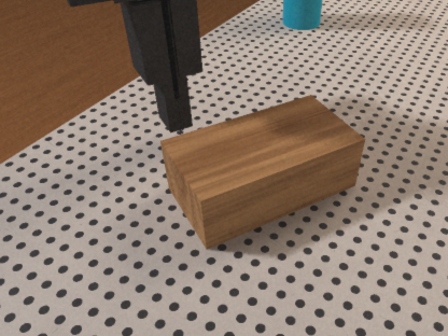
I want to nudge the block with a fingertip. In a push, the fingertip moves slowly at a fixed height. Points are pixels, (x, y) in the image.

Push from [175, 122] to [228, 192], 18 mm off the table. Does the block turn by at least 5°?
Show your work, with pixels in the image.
In the image, it goes mostly down.
The center of mass is at [263, 164].
The push's line passes left of the center of mass.
Pushing down, left of the center of mass, turns it counterclockwise.
Answer: Yes
